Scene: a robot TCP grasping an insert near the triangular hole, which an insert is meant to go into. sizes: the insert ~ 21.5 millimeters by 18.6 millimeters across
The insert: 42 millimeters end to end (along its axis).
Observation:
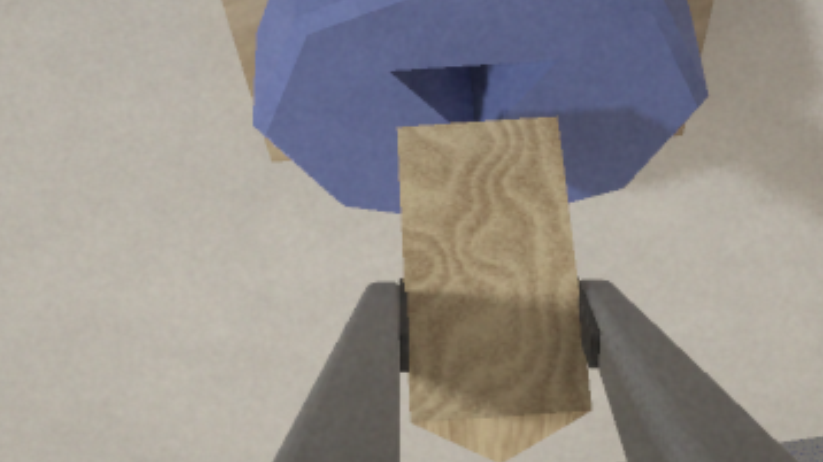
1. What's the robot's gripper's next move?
It's lined up and straight, so slide it straight in.
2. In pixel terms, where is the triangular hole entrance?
[474, 93]
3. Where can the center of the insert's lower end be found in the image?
[478, 146]
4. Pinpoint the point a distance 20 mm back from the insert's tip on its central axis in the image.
[488, 275]
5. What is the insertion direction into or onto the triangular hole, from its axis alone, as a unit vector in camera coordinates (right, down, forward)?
[-0.04, -0.89, 0.45]
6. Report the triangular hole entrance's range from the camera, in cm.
16.8 cm
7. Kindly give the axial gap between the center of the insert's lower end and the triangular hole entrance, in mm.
9.0
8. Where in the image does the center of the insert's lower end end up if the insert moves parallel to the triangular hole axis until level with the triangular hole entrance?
[473, 94]
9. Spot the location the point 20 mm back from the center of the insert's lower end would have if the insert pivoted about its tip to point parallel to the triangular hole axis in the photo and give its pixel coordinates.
[488, 275]
